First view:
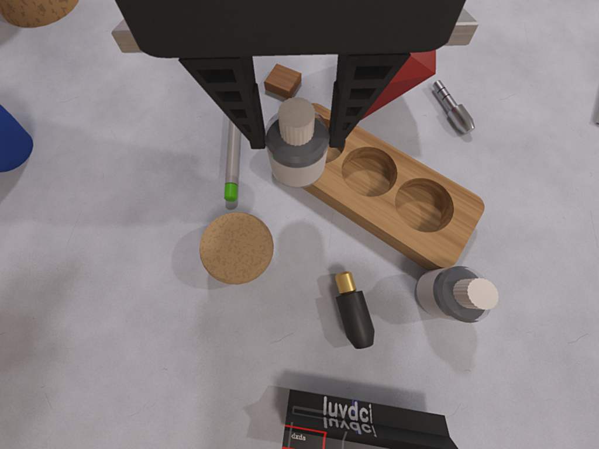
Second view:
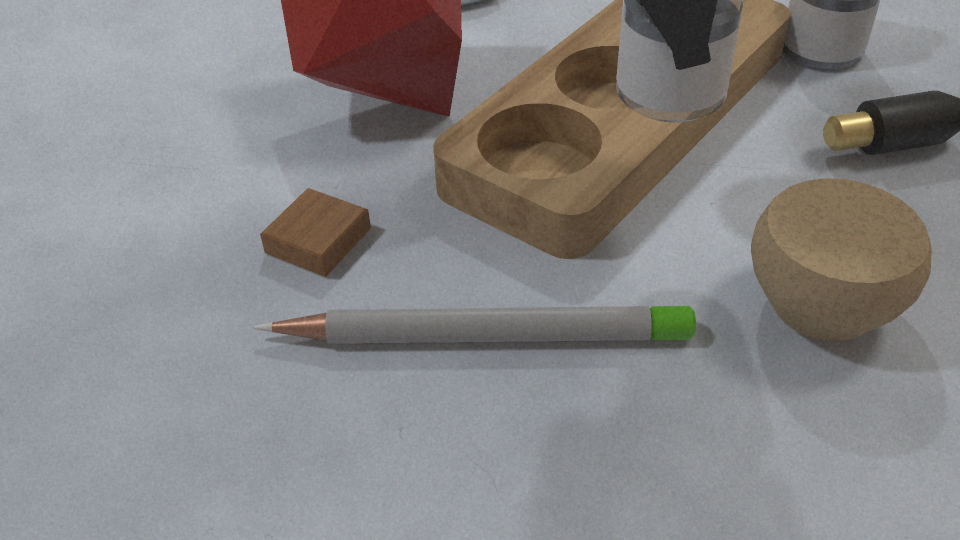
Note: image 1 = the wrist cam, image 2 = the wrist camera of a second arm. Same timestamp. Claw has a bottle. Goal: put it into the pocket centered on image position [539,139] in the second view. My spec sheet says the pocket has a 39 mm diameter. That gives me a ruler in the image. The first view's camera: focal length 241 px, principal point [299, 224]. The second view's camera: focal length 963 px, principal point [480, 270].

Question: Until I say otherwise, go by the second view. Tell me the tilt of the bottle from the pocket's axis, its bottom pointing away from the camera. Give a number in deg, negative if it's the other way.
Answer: 0
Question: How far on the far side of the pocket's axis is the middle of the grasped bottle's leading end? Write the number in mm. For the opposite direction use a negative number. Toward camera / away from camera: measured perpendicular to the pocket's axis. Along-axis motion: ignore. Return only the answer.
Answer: -11.1
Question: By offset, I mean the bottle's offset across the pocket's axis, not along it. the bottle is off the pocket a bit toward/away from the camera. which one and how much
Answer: toward, 11.1 mm
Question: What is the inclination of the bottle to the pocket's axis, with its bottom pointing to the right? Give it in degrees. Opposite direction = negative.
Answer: 0
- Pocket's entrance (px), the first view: [318, 140]
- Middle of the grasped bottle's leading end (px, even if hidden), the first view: [298, 166]
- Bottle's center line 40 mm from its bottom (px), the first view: [296, 118]
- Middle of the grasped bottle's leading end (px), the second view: [670, 94]
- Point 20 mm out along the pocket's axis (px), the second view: [540, 85]
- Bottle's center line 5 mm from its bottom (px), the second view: [672, 79]
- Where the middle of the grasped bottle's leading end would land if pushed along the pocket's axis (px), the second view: [660, 169]
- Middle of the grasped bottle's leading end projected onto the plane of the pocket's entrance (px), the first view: [298, 185]
